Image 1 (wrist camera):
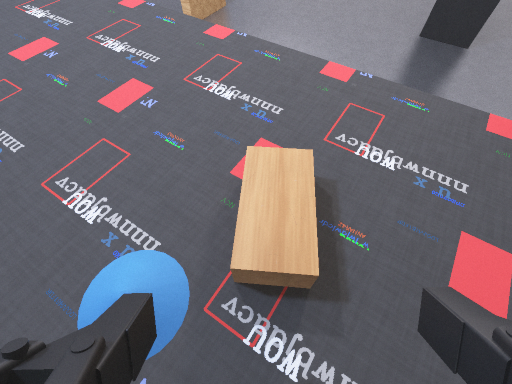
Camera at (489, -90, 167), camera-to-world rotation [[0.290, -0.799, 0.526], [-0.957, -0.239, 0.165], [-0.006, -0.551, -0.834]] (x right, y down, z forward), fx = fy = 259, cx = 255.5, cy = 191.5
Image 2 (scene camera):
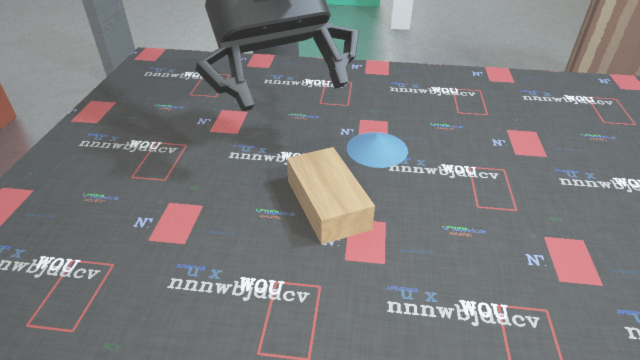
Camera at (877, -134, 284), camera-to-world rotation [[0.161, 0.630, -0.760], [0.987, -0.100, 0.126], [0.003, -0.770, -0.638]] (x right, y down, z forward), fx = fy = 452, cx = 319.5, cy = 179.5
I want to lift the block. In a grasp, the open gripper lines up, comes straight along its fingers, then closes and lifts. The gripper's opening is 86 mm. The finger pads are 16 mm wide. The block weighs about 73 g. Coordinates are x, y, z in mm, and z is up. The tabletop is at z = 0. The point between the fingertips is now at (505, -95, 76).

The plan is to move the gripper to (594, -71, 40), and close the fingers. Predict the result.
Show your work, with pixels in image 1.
Open fingertips: (210, 164) and (345, 162)
Their height above the table: 40 mm
Way in: clear.
Between the pads: nothing. They close 8 mm short of it.
Answer: The fingers miss it, and close on air.

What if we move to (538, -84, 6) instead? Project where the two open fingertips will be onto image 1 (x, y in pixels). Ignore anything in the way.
(202, 270) and (340, 267)

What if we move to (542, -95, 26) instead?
(217, 258) and (370, 255)

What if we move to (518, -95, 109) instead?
(137, 235) and (487, 228)

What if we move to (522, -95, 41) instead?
(197, 287) and (379, 284)

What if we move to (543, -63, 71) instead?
(135, 202) and (332, 198)

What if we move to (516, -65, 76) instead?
(95, 256) and (331, 252)

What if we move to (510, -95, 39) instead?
(187, 315) and (377, 311)

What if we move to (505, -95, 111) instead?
(97, 288) and (508, 280)
